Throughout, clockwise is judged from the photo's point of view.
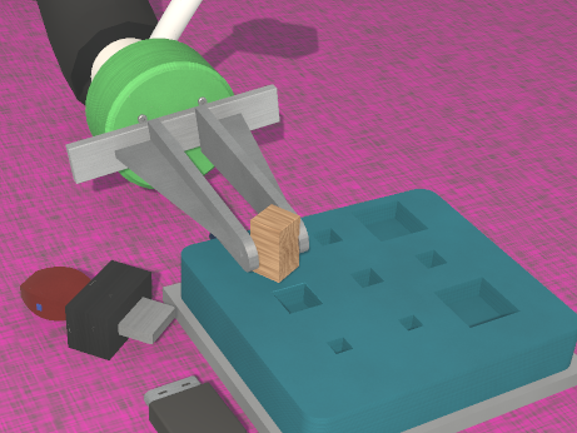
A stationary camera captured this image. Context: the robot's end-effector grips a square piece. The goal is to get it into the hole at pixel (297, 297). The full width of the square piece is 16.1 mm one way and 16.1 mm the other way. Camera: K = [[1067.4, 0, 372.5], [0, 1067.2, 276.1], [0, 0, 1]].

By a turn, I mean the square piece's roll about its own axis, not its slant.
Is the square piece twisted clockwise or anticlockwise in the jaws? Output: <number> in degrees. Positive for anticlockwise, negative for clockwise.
28
